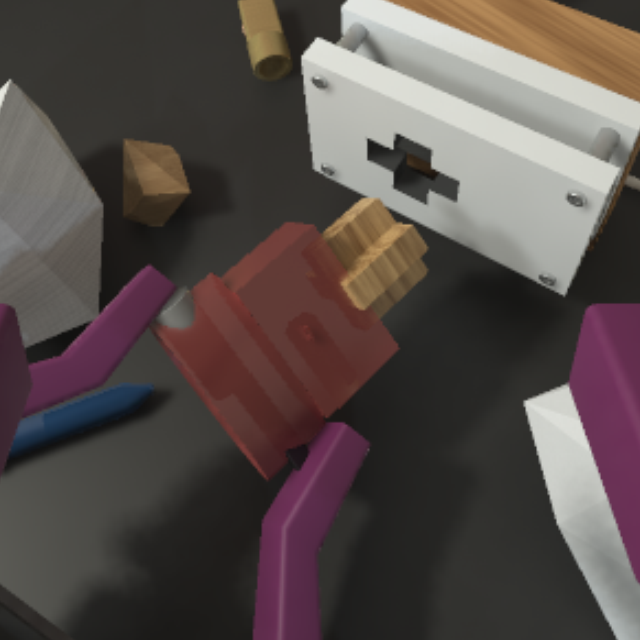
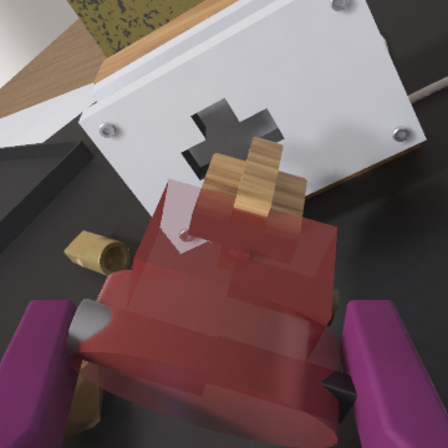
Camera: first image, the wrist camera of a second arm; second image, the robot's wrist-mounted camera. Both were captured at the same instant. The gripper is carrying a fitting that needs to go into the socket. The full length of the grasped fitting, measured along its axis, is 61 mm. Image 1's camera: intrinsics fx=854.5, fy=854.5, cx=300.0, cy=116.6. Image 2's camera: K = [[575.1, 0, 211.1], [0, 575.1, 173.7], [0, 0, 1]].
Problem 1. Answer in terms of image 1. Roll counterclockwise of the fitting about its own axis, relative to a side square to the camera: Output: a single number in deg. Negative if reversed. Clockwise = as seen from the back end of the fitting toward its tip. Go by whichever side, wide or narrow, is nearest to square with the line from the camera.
-22
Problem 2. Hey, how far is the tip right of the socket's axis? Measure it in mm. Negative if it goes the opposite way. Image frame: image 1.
5.6
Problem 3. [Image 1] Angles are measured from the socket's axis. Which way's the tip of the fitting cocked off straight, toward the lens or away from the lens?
Toward
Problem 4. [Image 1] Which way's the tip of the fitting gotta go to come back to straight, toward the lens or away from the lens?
Away
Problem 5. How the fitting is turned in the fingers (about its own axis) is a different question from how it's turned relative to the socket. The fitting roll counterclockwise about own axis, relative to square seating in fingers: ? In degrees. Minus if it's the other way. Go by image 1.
-11
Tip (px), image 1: [397, 233]
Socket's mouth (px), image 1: [411, 170]
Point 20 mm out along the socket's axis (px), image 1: [372, 229]
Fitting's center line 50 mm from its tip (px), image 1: [245, 371]
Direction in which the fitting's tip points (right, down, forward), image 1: [0.73, -0.58, 0.36]
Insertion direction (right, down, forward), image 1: [0.54, -0.70, 0.46]
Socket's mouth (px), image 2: [232, 145]
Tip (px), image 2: [257, 175]
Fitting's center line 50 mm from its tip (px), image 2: [214, 346]
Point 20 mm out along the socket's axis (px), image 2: [234, 185]
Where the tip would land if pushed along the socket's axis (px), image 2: [253, 143]
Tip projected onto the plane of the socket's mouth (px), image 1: [429, 183]
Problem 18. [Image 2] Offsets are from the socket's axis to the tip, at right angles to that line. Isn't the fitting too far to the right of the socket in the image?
Yes
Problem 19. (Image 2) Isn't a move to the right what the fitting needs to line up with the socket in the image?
No
